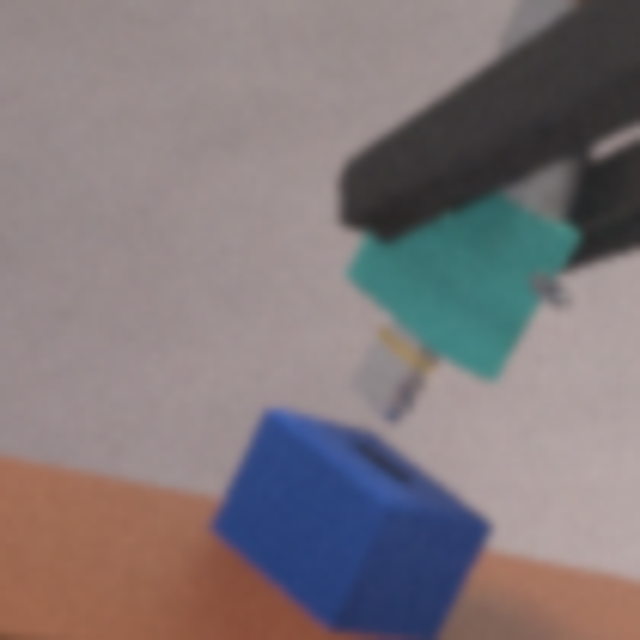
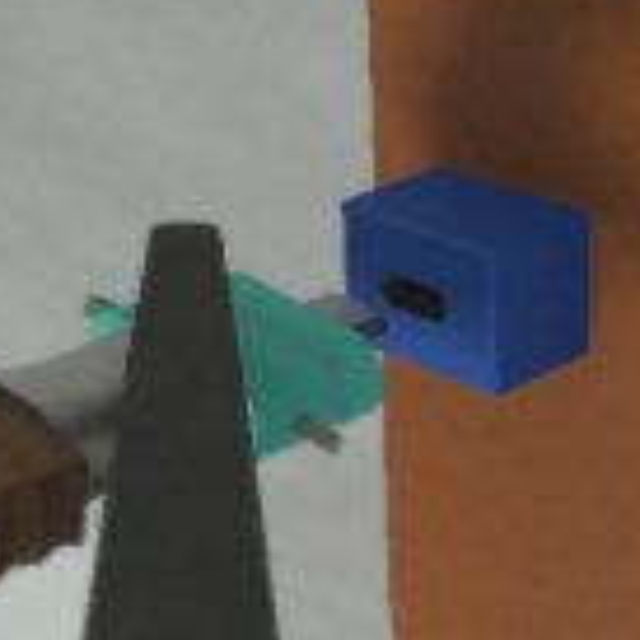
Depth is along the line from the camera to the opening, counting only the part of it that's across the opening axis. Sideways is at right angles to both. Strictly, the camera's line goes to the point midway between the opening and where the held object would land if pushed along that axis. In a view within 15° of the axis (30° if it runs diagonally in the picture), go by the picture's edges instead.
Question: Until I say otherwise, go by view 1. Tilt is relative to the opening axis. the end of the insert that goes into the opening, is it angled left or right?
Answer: left
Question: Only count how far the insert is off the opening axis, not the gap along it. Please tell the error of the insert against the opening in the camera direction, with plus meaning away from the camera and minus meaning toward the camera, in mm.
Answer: +1 mm
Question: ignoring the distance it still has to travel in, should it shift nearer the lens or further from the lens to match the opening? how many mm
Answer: nearer the lens, 1 mm
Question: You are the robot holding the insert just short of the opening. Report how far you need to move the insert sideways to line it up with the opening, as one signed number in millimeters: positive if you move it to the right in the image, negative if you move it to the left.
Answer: +2 mm
